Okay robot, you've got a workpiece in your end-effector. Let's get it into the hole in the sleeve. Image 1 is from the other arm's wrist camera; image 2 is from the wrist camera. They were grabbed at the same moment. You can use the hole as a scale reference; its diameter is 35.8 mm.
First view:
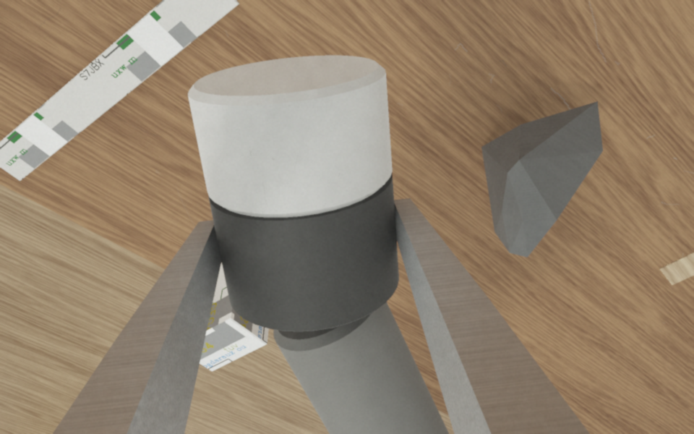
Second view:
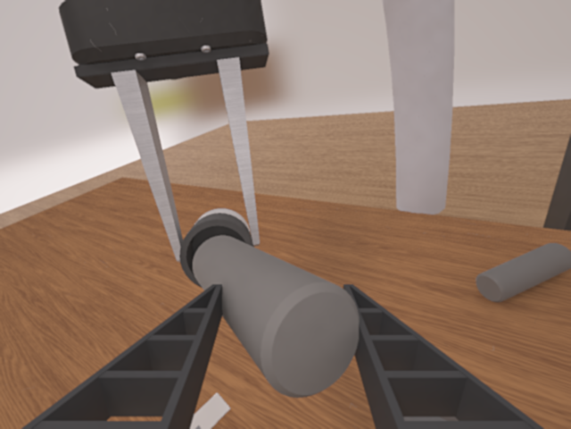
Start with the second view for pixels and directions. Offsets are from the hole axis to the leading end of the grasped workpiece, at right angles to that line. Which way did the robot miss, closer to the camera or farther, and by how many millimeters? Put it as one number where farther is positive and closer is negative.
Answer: +1.3 mm
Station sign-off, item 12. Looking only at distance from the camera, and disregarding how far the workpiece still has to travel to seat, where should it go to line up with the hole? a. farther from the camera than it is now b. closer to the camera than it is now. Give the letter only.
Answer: b
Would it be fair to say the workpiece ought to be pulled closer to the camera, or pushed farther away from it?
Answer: pulled
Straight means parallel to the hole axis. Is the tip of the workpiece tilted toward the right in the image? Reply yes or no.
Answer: no
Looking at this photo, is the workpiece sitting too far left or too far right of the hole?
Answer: It's sitting too far right.
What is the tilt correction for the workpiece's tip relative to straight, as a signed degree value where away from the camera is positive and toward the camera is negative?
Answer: -7.3°
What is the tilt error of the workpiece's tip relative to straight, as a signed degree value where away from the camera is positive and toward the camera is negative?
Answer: +7.3°
